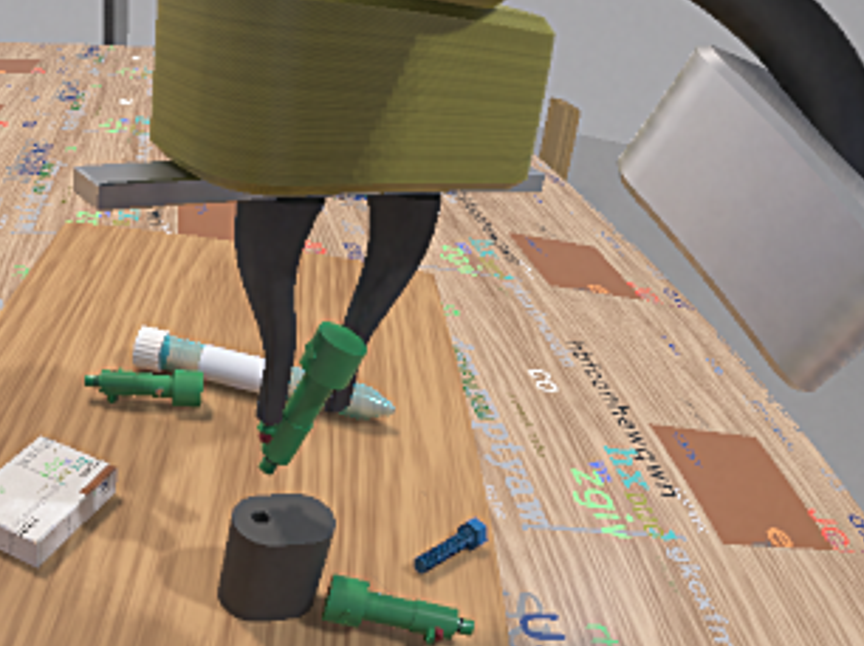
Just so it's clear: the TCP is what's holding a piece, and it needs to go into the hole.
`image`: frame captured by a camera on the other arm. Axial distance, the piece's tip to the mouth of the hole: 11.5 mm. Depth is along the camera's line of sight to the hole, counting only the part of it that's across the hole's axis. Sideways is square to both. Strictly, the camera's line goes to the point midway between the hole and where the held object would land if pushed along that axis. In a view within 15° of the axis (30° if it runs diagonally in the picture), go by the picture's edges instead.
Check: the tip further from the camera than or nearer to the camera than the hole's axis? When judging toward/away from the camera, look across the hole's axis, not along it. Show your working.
Tip at x=266, y=469, hole at x=260, y=516
Gap along the axis ≈ 11.5 mm
Pushed straight in, it lands at x=259, y=501
Its miss has a component of 15.2 px further from the camera
Scale that way ≈ 2.24 px/mm
Offset = 15.2 / 2.24 = 6.8 mm
Final answer: further
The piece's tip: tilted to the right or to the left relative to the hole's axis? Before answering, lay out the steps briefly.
Tip at x=266, y=469
30 mm back along its center line: x=315, y=385
If it were straight, that would be at x=282, y=377
The difference has a component of 34.2 px to the right
At about 3.82 px/mm, that's 34.2 / 3.82 = 9.0 mm
Its back end leans asin(9.0 / 30) = 17° that way, so its tip points to the left
Final answer: left
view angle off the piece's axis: 57°
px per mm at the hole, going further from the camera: 2.3
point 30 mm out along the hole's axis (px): x=278, y=428
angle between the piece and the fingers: 16°
